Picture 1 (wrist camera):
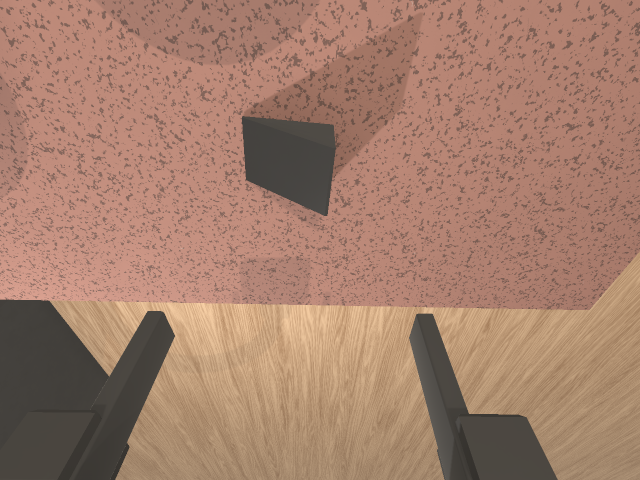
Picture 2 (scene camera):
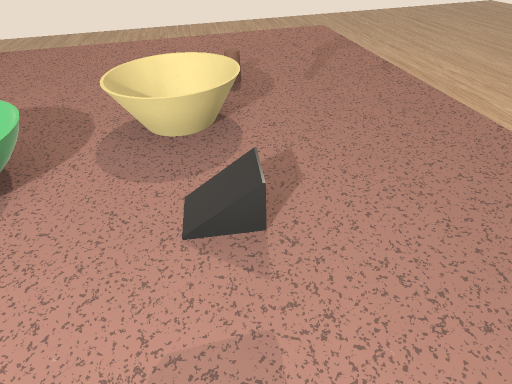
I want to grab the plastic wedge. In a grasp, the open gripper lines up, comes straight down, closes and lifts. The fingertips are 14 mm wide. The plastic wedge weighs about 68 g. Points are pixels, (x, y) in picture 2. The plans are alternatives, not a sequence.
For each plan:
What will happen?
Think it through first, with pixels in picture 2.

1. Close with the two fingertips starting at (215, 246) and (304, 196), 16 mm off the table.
Way in: clear.
The fingers overlap it by 30 mm from their tips.
They meet a corner or a slope.
That's too steep for friction to hold.
Answer: It slips out as the fingers close.

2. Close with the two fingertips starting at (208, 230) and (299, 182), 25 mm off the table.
Way in: clear.
The fingers overlap it by 20 mm from their tips.
They meet a corner or a slope.
That's too steep for friction to hold.
Answer: It slips out as the fingers close.
